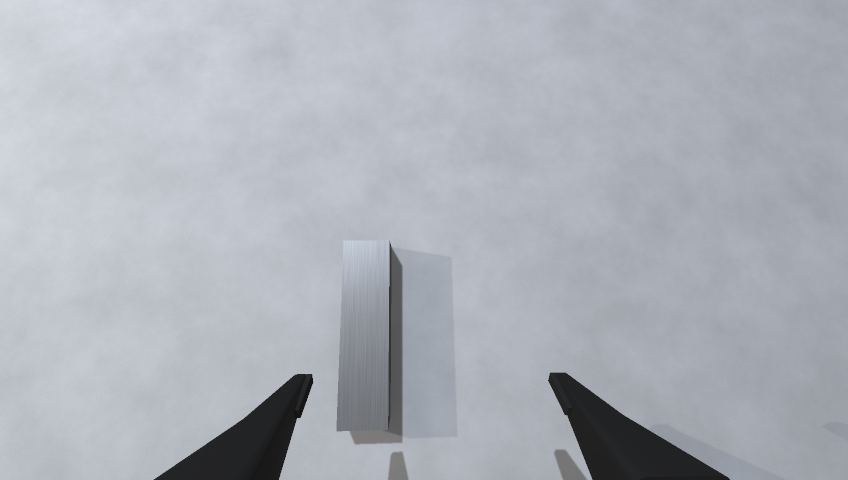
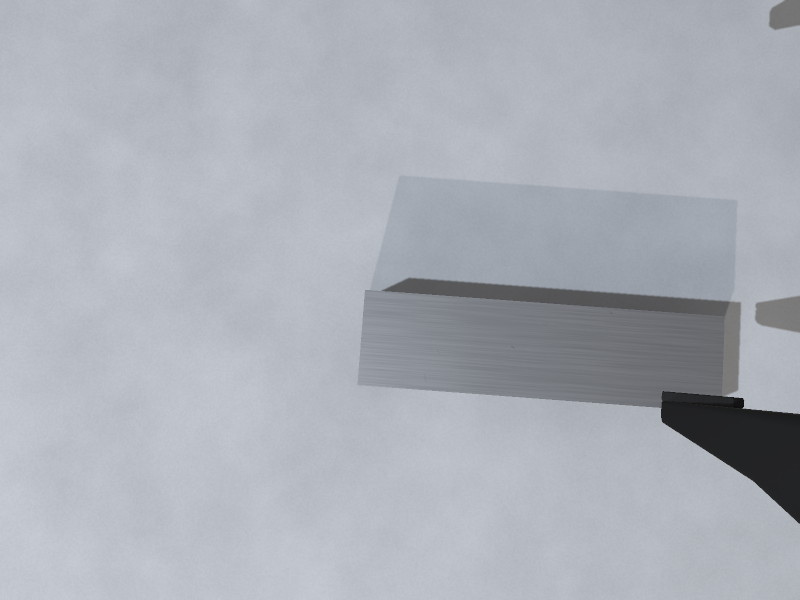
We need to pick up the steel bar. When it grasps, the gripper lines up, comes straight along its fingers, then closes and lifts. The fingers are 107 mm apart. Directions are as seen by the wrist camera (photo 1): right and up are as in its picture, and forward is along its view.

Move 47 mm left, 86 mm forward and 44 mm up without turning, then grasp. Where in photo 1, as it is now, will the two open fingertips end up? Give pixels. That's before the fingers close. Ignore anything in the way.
[286, 265] and [437, 265]

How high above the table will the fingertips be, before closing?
35 mm

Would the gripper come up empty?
Yes
